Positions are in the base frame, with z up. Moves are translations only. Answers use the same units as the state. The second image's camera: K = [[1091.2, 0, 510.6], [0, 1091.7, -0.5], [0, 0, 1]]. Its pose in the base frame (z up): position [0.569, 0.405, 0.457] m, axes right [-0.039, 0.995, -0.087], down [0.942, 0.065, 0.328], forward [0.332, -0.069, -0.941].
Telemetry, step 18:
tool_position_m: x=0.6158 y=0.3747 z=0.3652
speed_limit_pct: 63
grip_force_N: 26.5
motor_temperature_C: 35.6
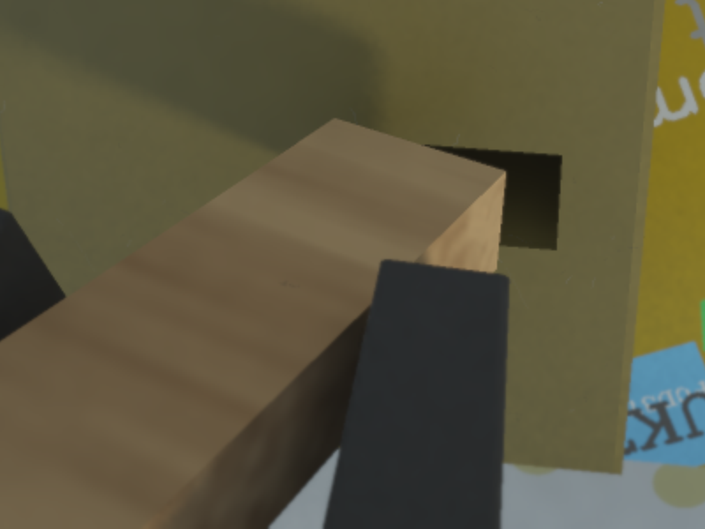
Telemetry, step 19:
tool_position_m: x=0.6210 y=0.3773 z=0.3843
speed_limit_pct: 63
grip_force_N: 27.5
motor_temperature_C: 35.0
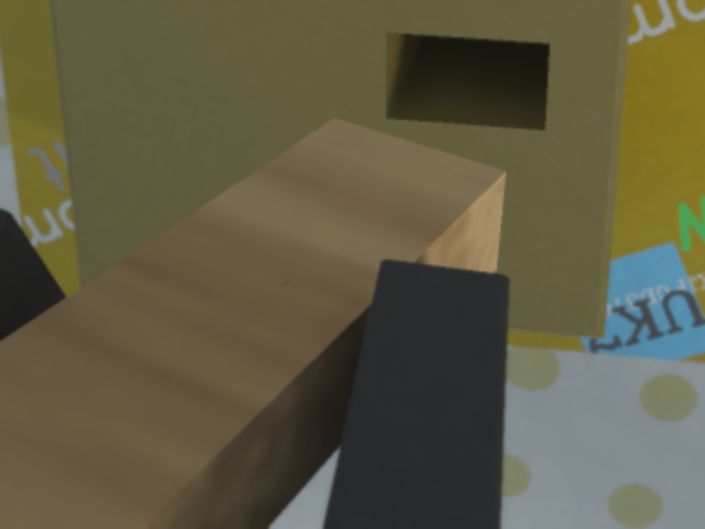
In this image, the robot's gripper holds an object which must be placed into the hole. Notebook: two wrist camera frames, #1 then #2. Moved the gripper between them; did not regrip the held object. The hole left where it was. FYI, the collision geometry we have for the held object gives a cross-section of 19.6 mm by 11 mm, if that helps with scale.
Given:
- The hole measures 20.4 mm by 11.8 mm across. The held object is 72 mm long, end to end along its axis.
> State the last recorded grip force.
27.5 N
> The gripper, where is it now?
x=0.6210 y=0.3773 z=0.3843
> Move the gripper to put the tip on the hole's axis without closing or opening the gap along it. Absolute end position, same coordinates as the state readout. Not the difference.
x=0.6207 y=0.3788 z=0.3843
